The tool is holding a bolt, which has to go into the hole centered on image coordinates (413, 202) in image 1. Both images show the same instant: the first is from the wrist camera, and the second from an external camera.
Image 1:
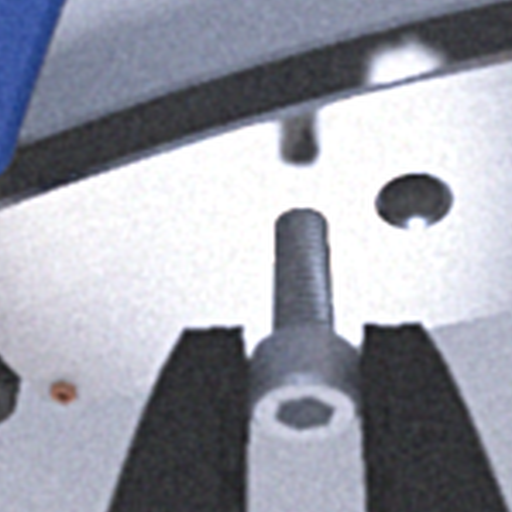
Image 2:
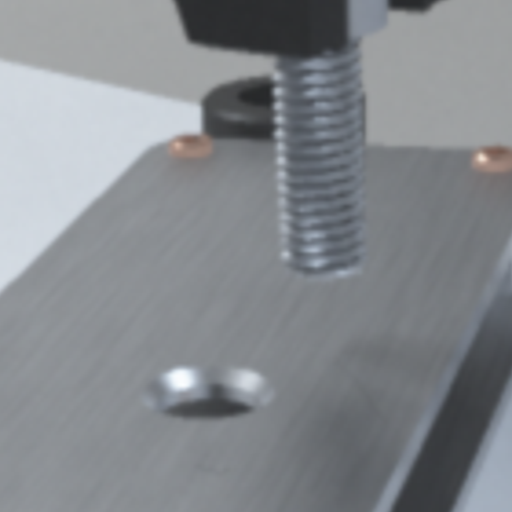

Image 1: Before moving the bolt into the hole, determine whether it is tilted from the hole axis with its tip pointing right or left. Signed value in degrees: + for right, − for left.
0
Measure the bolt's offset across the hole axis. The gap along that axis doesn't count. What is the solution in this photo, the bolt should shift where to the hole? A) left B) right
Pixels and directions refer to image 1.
B
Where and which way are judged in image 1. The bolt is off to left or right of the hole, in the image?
Left
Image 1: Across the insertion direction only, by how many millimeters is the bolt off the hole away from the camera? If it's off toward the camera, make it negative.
-4 mm
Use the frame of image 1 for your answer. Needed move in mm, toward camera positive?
-4 mm
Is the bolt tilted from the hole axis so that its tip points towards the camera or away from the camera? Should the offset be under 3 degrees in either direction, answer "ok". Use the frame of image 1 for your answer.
ok
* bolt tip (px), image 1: (301, 224)
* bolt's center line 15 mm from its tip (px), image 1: (302, 311)
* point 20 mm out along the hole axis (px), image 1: (429, 308)
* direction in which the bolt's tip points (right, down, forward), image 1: [-0.02, -0.81, 0.58]
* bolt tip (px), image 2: (324, 265)
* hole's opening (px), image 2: (207, 392)
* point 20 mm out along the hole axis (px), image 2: (198, 175)
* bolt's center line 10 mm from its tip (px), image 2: (320, 160)
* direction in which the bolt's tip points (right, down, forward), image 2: [0.08, 0.94, 0.34]
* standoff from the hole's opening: 7 mm
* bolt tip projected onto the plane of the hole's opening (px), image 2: (325, 340)
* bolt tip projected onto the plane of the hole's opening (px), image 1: (300, 189)
